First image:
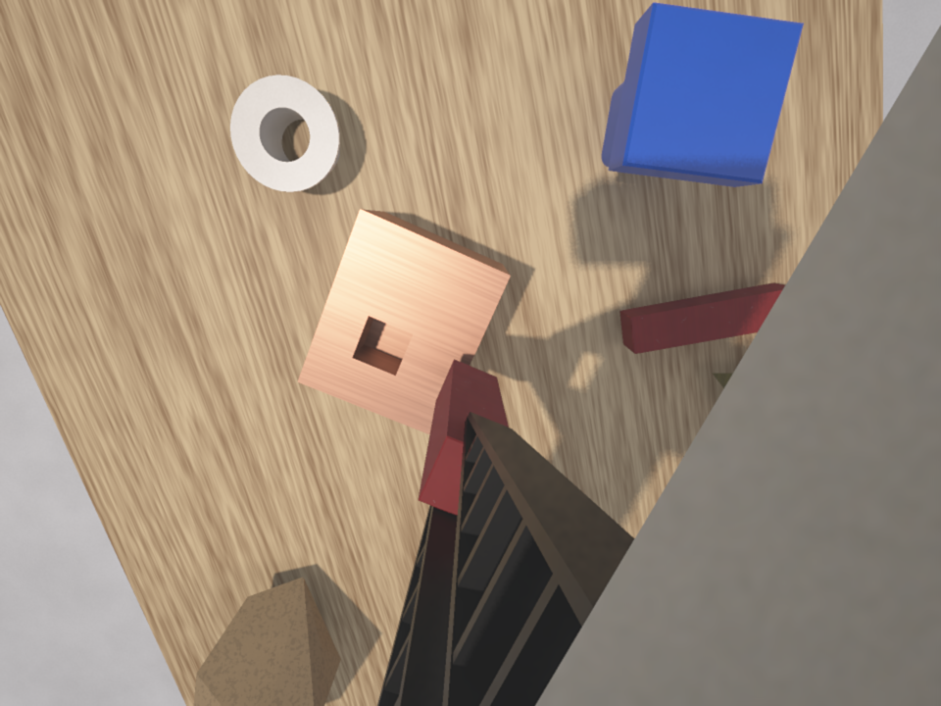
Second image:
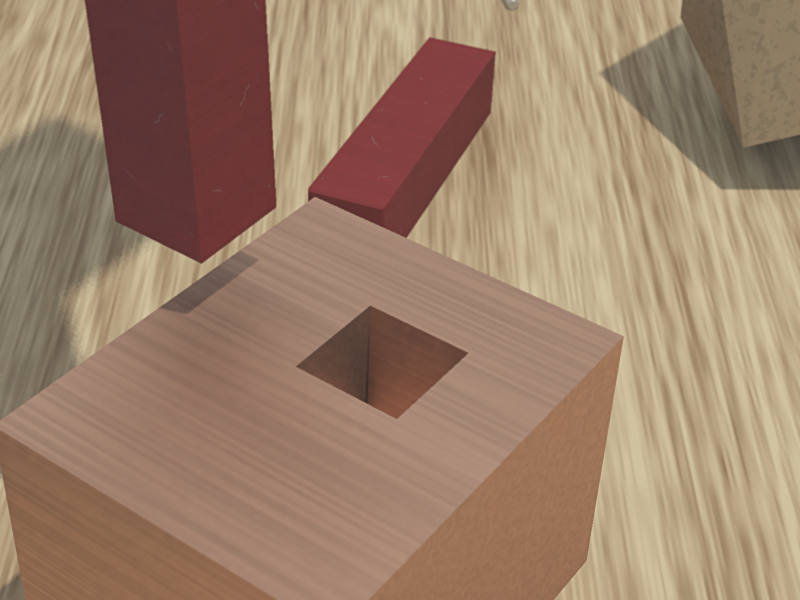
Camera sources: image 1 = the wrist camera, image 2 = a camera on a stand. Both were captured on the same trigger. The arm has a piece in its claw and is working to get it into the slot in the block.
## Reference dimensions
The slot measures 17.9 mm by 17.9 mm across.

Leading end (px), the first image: [466, 388]
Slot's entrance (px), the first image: [382, 346]
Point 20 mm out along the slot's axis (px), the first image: [371, 360]
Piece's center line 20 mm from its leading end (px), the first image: [466, 406]
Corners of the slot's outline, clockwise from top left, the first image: [368, 315], [413, 334], [395, 375], [351, 357]
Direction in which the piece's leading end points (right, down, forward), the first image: [-0.01, -0.22, 0.97]
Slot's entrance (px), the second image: [382, 359]
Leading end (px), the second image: [196, 216]
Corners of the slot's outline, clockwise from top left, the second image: [295, 366], [370, 305], [469, 352], [396, 419]
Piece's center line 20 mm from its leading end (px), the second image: [186, 102]
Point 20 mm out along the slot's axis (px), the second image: [387, 247]
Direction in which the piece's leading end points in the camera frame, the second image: [-0.01, 0.76, 0.64]
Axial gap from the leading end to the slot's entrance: 10.4 mm
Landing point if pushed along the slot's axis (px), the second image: [200, 271]
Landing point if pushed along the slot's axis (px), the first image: [466, 379]

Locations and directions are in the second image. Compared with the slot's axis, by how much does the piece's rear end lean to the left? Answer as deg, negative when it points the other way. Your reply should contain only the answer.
+1

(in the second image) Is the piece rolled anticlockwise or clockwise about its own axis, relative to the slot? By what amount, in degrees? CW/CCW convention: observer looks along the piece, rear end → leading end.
0 degrees

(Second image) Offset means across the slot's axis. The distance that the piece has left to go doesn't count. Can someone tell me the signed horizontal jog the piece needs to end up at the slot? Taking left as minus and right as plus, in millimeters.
+26.9 mm

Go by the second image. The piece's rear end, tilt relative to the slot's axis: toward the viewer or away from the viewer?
Toward

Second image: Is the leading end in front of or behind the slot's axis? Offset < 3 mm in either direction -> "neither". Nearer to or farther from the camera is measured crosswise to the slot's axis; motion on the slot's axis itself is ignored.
Behind
